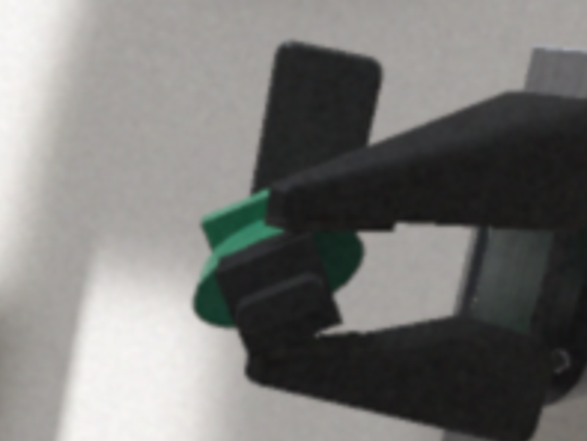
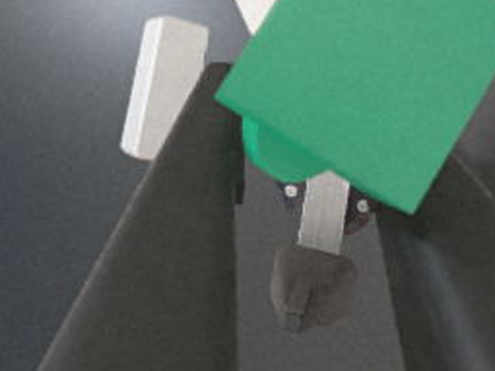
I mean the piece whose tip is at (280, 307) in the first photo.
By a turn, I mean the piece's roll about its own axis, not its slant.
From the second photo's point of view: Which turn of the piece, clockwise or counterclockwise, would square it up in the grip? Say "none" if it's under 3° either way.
Counterclockwise
